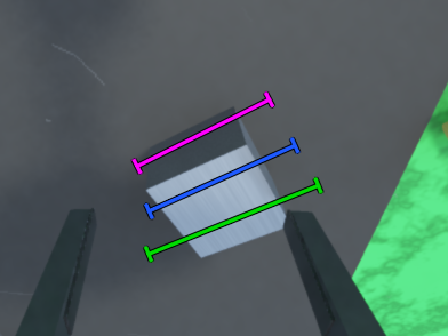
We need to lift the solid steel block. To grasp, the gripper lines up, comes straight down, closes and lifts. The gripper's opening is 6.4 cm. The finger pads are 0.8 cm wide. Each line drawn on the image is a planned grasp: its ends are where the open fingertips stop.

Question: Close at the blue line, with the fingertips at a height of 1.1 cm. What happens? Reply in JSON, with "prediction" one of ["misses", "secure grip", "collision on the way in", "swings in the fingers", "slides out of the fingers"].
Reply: {"prediction": "secure grip"}
